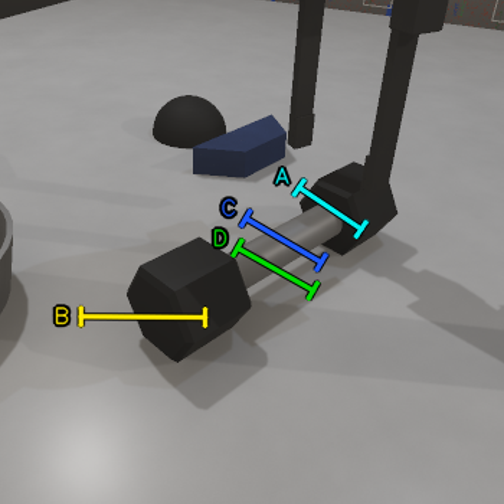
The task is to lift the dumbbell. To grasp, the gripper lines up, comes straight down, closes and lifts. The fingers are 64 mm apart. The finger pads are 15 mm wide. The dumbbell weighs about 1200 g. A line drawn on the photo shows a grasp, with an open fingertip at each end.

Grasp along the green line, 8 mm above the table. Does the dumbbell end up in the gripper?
Yes.
